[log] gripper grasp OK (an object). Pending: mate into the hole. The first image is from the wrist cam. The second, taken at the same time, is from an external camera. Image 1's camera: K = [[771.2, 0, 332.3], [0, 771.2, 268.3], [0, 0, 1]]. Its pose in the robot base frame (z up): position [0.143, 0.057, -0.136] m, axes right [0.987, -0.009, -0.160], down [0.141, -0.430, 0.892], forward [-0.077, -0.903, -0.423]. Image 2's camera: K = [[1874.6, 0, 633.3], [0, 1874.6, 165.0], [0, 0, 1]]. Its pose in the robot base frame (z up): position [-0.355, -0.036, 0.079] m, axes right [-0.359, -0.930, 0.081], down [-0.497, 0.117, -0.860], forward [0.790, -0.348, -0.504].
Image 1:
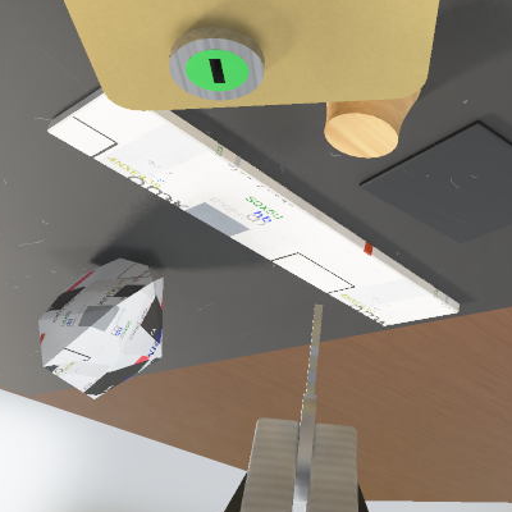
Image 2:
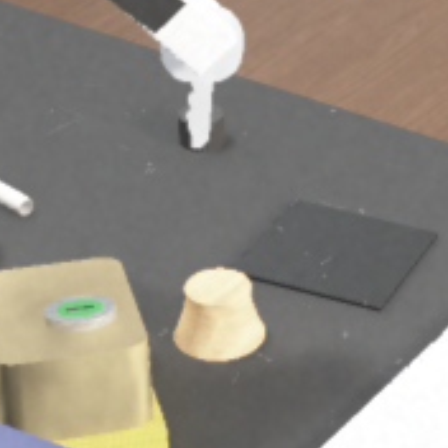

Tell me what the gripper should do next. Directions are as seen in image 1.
Swing the object's tail end 8 degrees right and 7 degrees to the near side, pivoting on its tip. Twist it 4 degrees counterclockwise, as seen from its tail end. Shift the object 21 mm left and 37 mm to the near side. Then push it straight in.
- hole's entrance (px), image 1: (217, 71)
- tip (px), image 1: (318, 305)
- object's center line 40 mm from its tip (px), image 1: (301, 483)
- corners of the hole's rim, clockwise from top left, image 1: (208, 58), (220, 58), (225, 82), (214, 83)
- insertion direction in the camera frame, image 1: [-0.05, -0.90, 0.43]
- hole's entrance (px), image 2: (79, 308)
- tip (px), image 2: (195, 146)
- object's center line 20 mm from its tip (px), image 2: (199, 83)
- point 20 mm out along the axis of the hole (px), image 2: (73, 242)
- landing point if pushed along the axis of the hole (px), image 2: (204, 267)
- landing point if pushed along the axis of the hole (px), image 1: (312, 167)
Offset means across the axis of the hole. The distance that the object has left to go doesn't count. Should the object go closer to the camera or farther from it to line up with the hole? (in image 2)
Closer
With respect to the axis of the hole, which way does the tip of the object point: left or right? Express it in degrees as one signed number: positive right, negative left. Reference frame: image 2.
-7
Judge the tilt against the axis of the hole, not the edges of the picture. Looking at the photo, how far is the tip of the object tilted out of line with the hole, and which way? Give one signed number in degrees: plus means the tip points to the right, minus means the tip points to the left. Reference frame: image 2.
-7°
